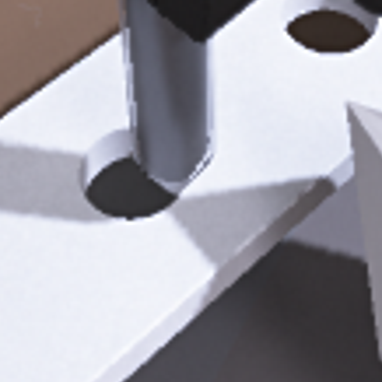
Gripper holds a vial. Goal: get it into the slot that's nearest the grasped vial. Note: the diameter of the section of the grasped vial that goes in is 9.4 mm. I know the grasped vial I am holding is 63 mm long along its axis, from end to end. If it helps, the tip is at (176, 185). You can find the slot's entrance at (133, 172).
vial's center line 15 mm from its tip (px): (172, 112)
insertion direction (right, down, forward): [-0.01, 0.65, 0.76]
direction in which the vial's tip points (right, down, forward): [-0.01, 0.65, 0.76]
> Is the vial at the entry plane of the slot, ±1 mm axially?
no
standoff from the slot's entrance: 3.4 mm
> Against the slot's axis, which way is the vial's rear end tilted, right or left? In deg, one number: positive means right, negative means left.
0
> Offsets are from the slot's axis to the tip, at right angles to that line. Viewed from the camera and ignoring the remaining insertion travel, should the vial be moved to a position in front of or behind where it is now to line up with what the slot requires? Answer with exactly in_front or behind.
behind
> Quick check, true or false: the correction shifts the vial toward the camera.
False
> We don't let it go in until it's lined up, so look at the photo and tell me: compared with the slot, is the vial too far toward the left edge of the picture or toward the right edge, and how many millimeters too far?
Toward the right edge, 5.0 mm
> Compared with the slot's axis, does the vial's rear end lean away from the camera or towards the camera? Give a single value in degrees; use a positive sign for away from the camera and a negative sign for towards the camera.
0
